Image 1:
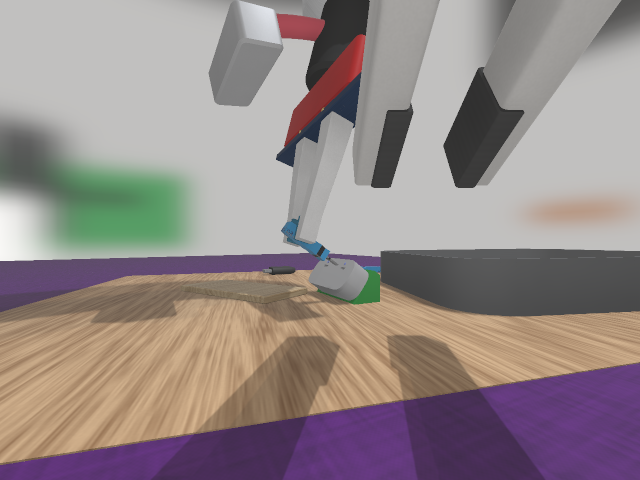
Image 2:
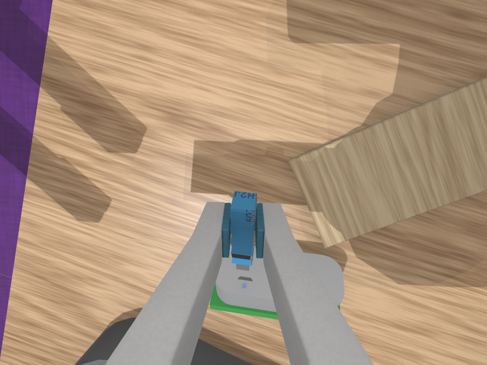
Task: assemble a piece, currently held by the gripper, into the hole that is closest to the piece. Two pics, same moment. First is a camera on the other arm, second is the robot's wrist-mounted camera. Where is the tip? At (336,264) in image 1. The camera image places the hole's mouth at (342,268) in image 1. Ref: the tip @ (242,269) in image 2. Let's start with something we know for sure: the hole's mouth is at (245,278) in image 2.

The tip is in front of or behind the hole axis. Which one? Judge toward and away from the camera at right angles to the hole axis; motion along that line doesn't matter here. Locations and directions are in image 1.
in front
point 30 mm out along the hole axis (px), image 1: (311,243)
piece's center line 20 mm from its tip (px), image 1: (315,248)
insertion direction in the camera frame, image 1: [0.73, 0.59, 0.35]
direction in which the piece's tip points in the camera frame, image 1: [0.74, 0.57, 0.36]
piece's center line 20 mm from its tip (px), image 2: (243,243)
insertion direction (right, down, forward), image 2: [-0.01, 0.68, 0.73]
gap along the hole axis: 6 mm
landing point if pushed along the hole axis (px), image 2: (242,275)
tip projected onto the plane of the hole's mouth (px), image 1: (342,269)

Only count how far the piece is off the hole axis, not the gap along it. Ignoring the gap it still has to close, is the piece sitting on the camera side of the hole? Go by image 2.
No
